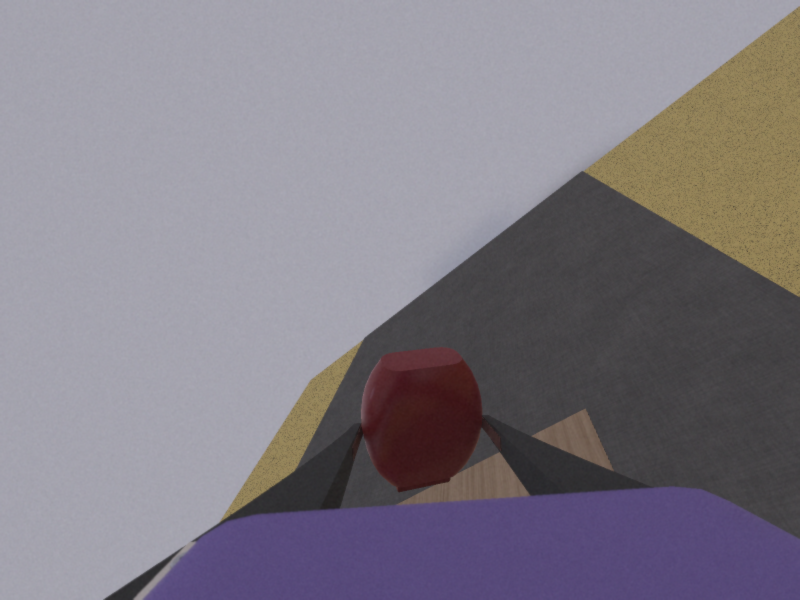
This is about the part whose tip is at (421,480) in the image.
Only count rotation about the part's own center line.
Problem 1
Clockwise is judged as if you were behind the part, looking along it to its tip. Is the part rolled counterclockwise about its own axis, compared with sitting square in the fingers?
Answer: yes
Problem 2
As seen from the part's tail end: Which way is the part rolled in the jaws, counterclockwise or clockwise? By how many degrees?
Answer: counterclockwise, 13°
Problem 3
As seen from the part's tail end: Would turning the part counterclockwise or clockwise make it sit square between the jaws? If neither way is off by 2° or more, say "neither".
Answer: clockwise
